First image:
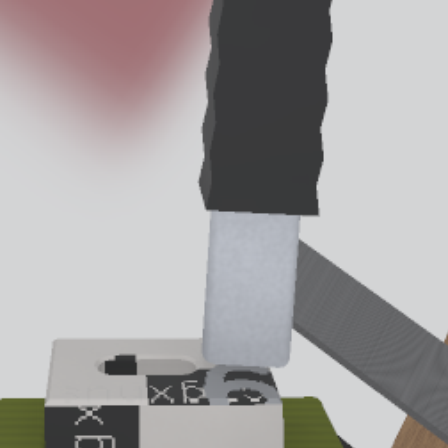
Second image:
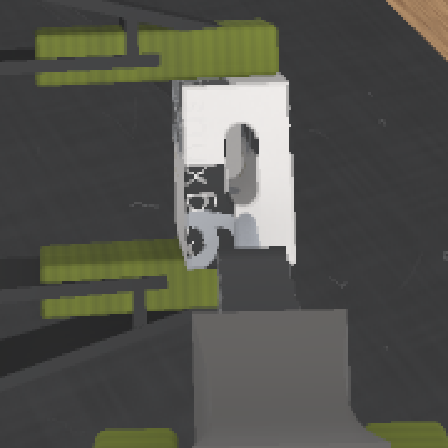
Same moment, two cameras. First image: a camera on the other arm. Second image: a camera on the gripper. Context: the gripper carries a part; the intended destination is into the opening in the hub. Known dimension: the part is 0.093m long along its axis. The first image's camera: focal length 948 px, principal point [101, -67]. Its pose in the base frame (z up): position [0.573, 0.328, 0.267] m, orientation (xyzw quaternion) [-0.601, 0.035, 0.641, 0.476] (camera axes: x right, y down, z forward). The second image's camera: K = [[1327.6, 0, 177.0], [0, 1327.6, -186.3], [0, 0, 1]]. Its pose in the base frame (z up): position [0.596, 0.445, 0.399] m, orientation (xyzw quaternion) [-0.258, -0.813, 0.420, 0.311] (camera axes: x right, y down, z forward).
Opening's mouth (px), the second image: [241, 165]
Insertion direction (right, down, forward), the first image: [0.01, 1.00, 0.02]
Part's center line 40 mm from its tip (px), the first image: [267, 40]
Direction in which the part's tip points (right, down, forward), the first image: [-0.05, 0.99, 0.09]
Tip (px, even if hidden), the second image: [246, 248]
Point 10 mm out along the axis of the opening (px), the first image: [146, 284]
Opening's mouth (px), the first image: [147, 364]
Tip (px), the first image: [245, 359]
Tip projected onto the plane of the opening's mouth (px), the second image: [245, 247]
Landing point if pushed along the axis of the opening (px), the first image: [245, 363]
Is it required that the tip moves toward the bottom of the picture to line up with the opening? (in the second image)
No
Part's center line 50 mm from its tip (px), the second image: [265, 390]
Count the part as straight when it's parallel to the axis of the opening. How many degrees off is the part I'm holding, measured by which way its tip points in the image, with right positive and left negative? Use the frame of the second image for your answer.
4°
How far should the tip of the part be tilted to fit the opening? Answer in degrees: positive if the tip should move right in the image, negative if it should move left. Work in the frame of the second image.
-4°
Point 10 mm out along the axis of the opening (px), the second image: [249, 178]
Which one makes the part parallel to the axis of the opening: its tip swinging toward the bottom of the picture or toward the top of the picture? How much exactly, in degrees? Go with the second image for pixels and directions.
Down, 4°
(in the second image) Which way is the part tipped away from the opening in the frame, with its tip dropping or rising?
rising
